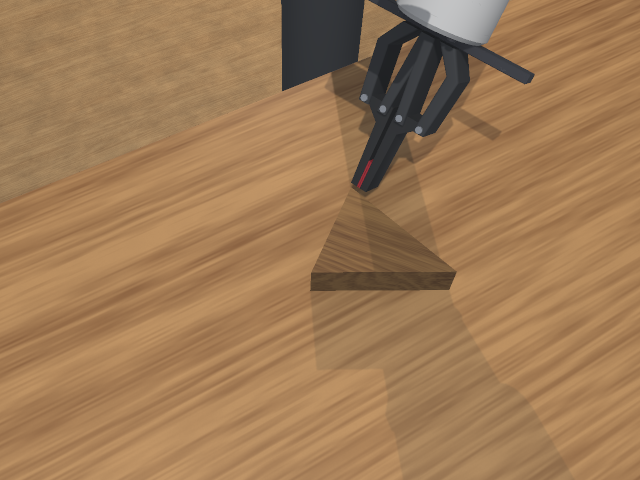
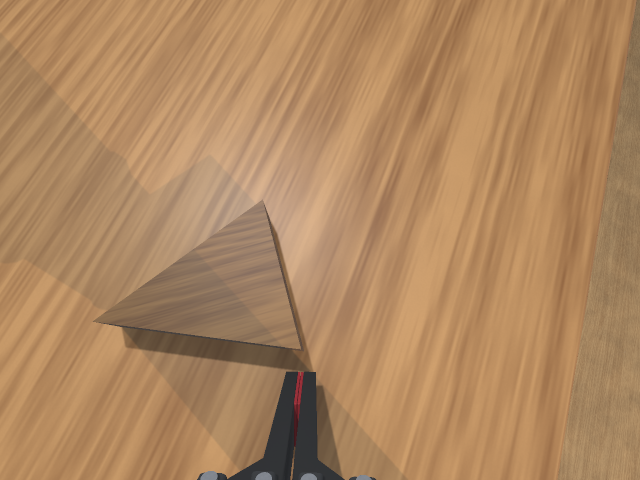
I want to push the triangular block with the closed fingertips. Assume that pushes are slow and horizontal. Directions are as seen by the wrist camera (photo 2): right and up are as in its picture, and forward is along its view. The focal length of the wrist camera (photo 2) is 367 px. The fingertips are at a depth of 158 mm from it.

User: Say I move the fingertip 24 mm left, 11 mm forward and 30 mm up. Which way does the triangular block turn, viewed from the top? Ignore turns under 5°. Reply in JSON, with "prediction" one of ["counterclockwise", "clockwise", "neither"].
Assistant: {"prediction": "counterclockwise"}
